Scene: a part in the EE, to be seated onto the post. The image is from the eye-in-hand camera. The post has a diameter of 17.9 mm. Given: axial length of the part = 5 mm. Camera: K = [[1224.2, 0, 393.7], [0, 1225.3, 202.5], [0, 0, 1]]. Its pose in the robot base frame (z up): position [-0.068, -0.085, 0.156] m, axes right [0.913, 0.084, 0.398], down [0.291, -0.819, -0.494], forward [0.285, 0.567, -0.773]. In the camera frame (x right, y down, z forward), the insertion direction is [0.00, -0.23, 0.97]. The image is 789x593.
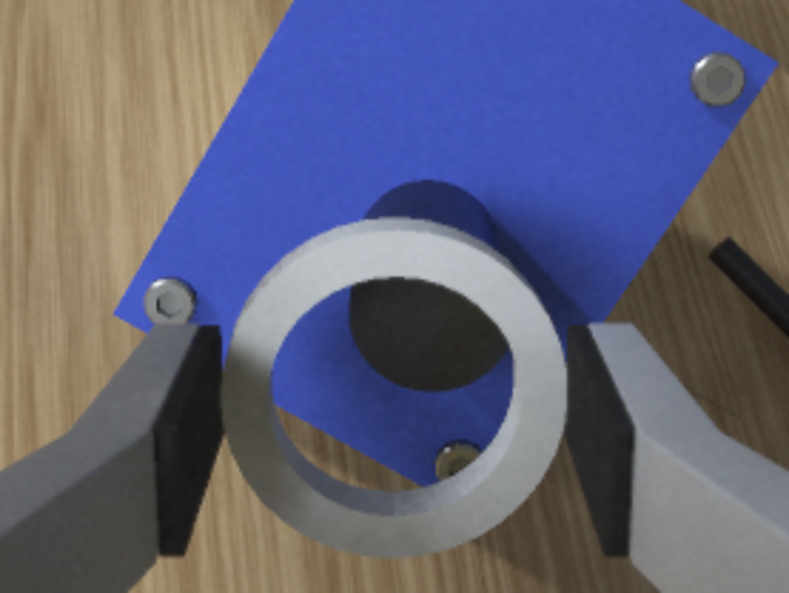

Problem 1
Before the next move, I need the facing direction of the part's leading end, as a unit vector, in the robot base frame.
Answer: [0.18, 0.73, -0.66]
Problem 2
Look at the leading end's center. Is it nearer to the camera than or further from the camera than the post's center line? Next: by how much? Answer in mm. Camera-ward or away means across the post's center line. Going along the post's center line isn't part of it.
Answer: 4.6 mm further
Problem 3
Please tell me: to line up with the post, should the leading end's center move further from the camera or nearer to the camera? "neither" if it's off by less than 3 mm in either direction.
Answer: nearer
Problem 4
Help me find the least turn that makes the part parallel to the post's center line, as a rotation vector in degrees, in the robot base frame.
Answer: [1, -1, -1]
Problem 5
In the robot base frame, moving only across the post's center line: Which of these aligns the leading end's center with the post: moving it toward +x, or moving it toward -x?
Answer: +x
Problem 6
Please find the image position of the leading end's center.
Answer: (393, 379)
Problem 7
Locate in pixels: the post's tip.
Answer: (433, 312)
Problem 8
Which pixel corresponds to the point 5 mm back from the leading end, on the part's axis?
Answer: (394, 397)
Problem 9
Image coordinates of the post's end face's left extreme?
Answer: (348, 316)
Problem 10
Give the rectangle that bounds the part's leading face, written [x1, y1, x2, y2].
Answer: [227, 218, 558, 530]
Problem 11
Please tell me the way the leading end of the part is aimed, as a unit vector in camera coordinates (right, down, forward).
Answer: [-0.03, -0.22, 0.98]
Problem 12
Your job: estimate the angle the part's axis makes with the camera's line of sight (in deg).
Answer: 21
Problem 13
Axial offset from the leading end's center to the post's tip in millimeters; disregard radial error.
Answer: 6.6 mm
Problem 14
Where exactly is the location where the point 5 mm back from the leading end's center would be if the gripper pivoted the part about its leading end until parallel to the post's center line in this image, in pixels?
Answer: (393, 398)
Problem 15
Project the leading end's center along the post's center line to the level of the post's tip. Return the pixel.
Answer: (393, 355)
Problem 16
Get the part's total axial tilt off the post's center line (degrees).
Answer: 2
